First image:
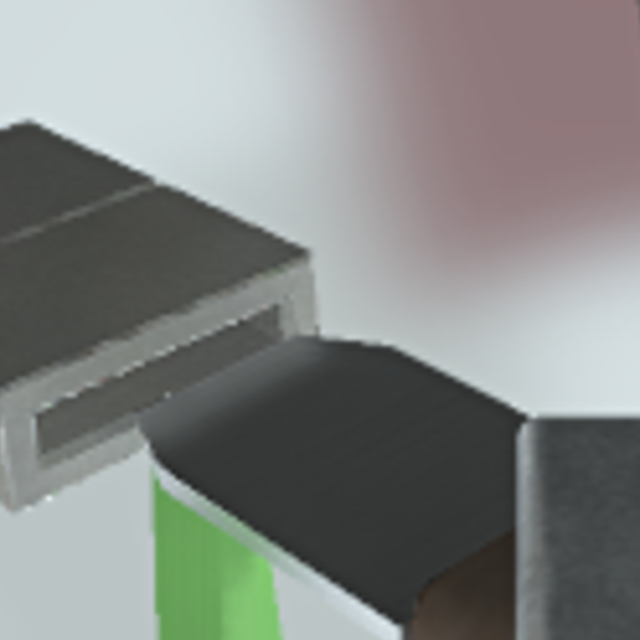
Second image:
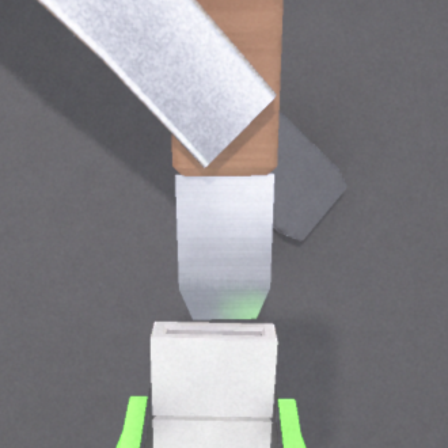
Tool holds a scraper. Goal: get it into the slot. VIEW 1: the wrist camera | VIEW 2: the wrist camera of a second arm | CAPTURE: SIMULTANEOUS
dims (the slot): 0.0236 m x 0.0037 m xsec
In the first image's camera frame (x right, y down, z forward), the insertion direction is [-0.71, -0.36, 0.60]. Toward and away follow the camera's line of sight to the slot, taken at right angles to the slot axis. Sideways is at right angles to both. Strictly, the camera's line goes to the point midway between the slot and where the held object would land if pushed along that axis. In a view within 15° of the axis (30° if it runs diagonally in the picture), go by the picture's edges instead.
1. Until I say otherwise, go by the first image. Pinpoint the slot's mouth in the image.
(170, 379)
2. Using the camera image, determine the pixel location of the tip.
(219, 378)
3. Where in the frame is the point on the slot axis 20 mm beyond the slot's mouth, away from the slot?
(335, 478)
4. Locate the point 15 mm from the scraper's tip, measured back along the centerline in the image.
(340, 449)
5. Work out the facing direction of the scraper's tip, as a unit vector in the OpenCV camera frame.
[-0.69, -0.35, 0.63]
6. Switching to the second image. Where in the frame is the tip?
(224, 318)
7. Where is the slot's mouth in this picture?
(214, 330)
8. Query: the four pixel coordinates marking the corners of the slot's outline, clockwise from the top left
(167, 326), (261, 328), (262, 334), (165, 332)
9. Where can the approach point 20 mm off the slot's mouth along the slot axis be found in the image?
(215, 251)
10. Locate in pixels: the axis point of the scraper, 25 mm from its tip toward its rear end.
(224, 215)
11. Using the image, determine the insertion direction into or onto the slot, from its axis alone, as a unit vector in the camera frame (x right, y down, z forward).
[-0.03, 0.90, 0.44]
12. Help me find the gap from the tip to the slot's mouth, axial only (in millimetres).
3.1
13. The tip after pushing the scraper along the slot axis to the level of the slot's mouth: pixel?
(224, 330)
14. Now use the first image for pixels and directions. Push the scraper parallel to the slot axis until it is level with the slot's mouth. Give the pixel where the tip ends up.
(195, 364)
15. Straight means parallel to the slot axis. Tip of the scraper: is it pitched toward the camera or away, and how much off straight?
Away, 2°
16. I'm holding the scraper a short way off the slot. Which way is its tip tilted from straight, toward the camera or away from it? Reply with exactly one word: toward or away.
away
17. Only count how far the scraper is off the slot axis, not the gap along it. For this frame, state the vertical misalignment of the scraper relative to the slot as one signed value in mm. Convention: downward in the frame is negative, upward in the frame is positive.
+2.0 mm
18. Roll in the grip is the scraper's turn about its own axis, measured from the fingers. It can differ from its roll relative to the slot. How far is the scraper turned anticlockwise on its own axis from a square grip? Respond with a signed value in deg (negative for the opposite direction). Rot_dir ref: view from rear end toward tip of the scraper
3
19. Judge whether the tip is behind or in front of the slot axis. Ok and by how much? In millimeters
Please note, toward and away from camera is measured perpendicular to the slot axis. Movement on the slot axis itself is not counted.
1.4 mm behind
